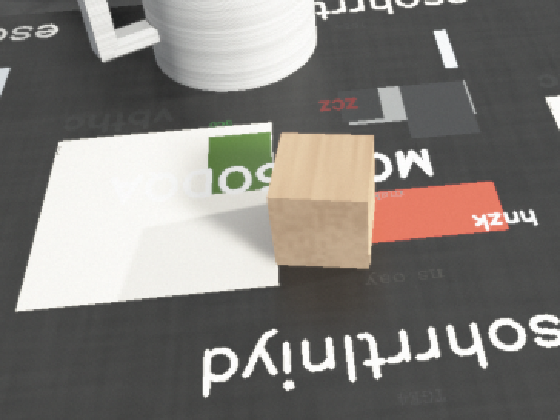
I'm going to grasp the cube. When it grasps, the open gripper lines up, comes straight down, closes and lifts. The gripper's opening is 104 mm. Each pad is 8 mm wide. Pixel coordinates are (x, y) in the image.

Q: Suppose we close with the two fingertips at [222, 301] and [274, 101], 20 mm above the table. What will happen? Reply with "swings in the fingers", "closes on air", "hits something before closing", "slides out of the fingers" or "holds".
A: closes on air
